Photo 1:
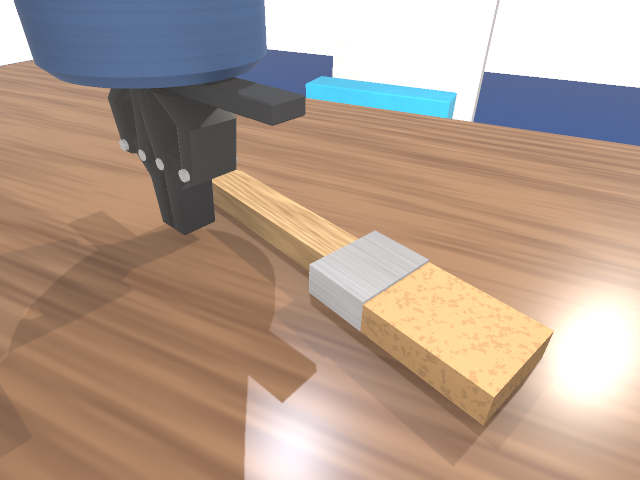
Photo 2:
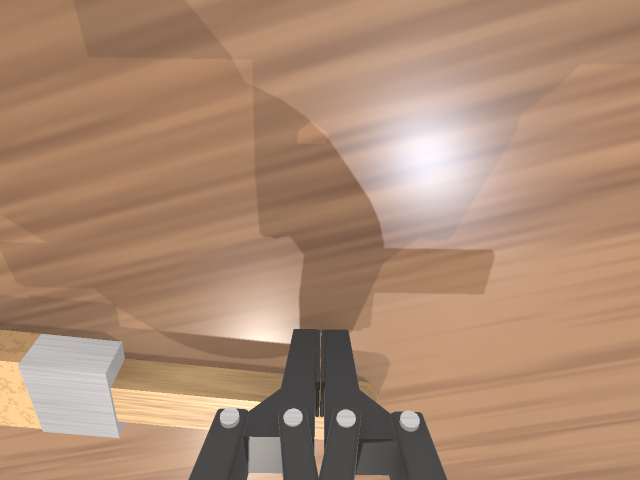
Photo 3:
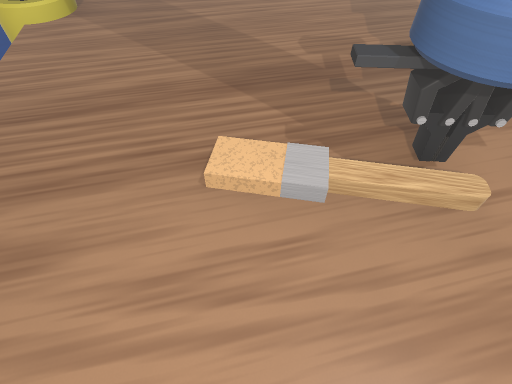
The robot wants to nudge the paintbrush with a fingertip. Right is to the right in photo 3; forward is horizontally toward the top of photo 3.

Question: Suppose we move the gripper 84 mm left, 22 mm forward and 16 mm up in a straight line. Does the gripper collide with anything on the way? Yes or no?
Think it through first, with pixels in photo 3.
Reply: Path of the gripper's tip: (428, 153) to (298, 111)
Height above the table: 6 mm to 23 mm
Nothing is in the way.
Answer: No
